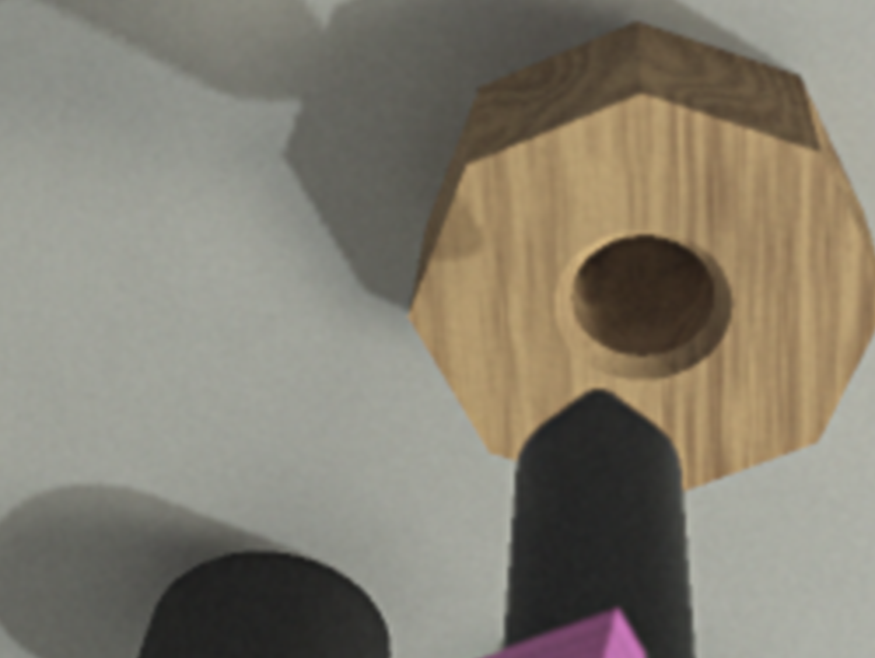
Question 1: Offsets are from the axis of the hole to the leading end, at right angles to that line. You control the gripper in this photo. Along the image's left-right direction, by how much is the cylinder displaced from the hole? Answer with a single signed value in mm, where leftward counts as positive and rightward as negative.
+4 mm
